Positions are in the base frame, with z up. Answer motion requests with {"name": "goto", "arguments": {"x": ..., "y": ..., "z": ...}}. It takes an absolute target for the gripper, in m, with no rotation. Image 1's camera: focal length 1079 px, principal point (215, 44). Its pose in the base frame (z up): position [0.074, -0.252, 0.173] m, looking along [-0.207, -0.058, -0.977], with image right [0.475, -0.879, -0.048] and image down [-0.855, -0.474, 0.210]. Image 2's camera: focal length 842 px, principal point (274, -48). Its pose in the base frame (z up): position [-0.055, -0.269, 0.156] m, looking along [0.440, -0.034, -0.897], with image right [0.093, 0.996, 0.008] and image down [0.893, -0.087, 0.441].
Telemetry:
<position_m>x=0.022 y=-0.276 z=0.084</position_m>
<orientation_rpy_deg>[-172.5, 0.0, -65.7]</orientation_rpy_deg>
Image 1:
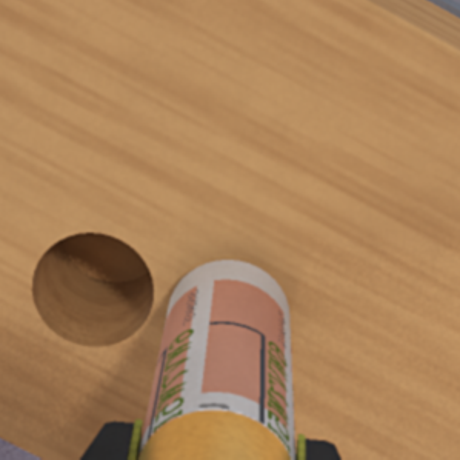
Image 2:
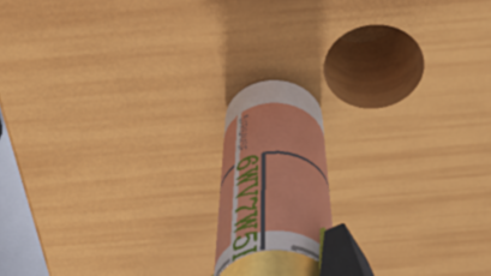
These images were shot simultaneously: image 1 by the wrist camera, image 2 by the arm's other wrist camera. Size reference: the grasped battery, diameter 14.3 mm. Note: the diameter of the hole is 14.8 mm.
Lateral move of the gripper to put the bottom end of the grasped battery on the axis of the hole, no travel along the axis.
{"name": "goto", "arguments": {"x": 0.016, "y": -0.261, "z": 0.084}}
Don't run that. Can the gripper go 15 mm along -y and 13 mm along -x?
{"name": "goto", "arguments": {"x": 0.009, "y": -0.291, "z": 0.084}}
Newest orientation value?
[-172.5, 0.0, -65.7]
